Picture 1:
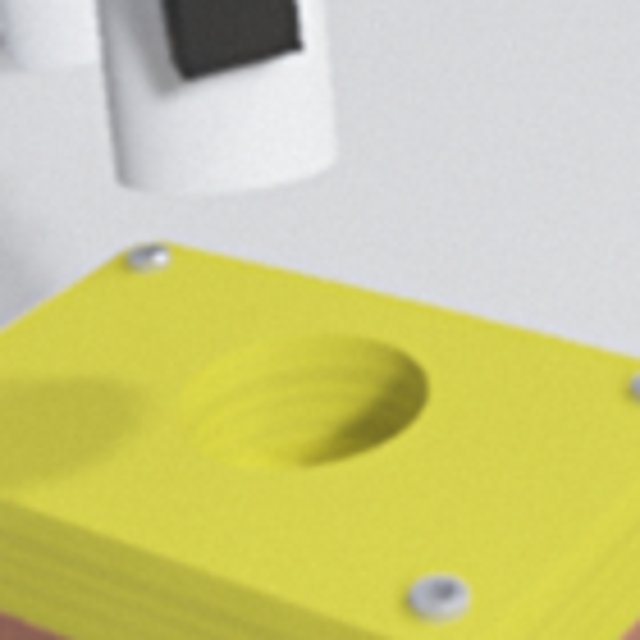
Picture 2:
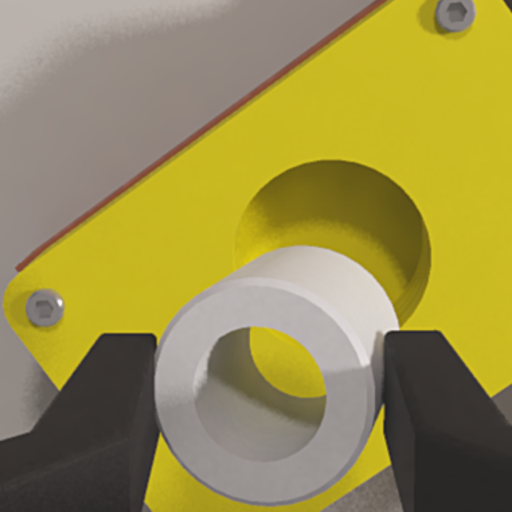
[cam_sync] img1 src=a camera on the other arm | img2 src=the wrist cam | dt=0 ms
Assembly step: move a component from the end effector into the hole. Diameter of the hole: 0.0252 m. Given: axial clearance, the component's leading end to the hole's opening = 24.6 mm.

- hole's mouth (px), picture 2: (331, 258)
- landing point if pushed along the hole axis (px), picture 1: (260, 392)
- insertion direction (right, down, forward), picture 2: [0.05, -0.13, 0.99]
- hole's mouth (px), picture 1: (301, 398)
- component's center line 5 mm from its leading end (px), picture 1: (219, 112)
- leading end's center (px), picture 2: (304, 341)
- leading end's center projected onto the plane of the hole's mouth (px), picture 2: (308, 283)
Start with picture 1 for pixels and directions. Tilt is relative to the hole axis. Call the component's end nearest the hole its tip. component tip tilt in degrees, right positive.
-2
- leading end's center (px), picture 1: (225, 165)
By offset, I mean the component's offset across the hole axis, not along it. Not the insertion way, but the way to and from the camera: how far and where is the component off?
2.2 mm too far from the camera
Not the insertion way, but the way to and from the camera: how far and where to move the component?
2.2 mm closer to the camera
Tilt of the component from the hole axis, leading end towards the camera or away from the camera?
towards
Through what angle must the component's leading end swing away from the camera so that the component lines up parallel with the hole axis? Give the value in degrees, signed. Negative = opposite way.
11
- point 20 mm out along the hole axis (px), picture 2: (332, 300)
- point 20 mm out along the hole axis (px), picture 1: (275, 213)
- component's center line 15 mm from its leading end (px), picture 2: (273, 376)
